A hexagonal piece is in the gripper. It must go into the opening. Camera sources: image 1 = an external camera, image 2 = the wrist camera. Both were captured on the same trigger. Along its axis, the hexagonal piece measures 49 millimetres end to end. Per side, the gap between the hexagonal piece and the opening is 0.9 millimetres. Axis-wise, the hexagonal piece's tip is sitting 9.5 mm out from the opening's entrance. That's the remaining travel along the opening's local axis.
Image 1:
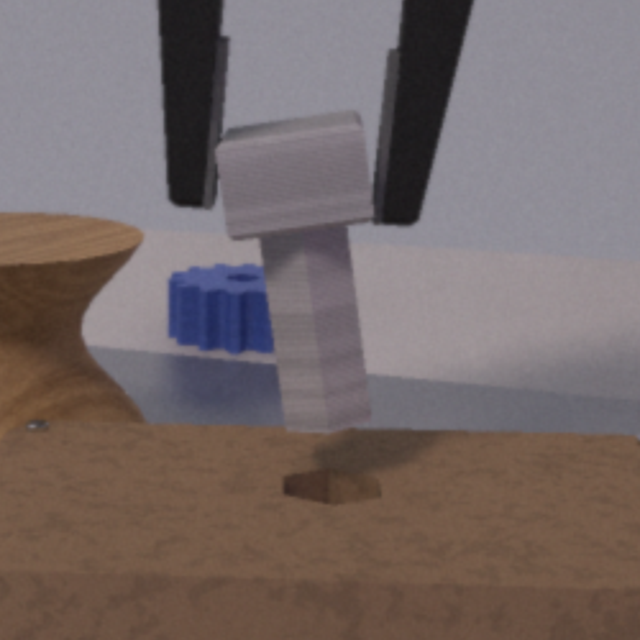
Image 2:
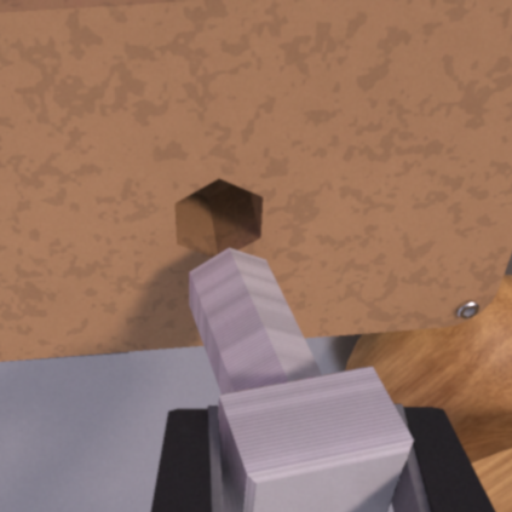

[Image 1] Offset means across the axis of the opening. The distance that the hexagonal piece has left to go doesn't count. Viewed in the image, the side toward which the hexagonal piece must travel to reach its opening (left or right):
Right

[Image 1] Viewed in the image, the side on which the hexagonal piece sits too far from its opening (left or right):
Left

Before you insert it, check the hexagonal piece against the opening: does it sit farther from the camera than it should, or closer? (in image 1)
Farther

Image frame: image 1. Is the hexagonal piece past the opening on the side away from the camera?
Yes

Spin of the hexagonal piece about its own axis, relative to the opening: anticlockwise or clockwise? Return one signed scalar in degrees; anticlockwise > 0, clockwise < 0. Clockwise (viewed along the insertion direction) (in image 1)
-2

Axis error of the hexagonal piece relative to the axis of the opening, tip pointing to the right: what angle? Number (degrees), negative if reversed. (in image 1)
+9

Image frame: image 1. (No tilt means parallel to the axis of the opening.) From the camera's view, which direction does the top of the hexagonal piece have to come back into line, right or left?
Right
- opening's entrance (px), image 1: (331, 486)
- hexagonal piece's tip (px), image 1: (328, 419)
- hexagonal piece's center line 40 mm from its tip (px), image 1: (297, 182)
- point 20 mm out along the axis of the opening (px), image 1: (335, 368)
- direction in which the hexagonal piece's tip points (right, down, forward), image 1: [0.16, 0.96, 0.25]
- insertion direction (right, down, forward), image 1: [0.00, 0.96, 0.27]
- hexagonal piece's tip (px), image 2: (227, 283)
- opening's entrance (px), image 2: (219, 221)
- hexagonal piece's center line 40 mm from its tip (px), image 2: (301, 458)
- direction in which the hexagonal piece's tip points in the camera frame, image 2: [-0.24, -0.71, 0.66]
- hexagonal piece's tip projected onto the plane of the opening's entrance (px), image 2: (221, 250)
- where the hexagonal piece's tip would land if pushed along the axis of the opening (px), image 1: (327, 472)
